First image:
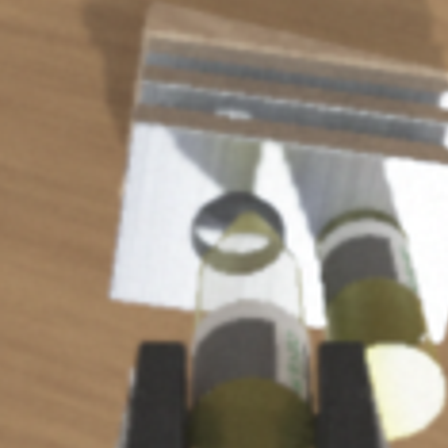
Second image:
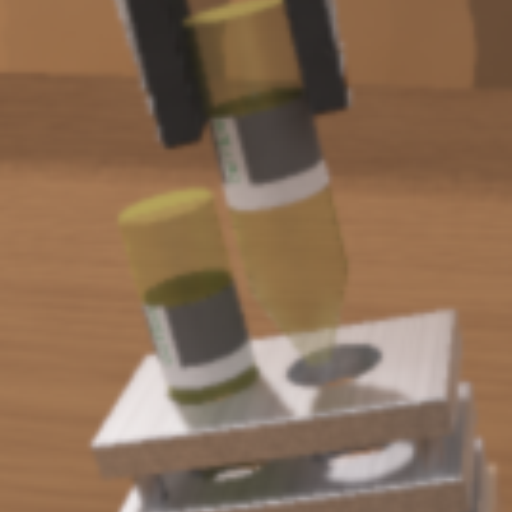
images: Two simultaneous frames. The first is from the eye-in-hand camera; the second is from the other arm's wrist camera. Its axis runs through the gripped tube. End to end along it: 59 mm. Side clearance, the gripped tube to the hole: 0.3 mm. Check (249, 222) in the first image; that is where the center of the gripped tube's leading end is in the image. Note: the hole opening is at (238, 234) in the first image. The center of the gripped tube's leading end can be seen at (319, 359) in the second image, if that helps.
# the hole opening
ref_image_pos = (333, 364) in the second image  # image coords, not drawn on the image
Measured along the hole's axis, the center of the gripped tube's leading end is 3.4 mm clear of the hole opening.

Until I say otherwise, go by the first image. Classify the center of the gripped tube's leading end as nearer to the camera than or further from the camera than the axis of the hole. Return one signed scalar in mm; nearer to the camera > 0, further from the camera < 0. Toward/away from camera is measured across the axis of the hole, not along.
4.8

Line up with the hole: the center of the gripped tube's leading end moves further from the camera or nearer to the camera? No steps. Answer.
further

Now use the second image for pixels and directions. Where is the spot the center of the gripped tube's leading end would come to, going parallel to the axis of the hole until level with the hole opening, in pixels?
(324, 378)

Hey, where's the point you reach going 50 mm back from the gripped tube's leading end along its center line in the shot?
(247, 66)

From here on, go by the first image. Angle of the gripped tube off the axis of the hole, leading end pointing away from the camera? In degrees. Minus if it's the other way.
0

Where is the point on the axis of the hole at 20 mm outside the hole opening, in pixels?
(238, 313)

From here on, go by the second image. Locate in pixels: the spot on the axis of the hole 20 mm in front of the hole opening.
(307, 255)

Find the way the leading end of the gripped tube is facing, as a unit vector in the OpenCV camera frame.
[0.21, 0.93, 0.30]

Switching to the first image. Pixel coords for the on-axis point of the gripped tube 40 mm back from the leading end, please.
(251, 404)

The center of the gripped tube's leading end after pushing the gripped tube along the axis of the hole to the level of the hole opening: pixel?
(249, 210)
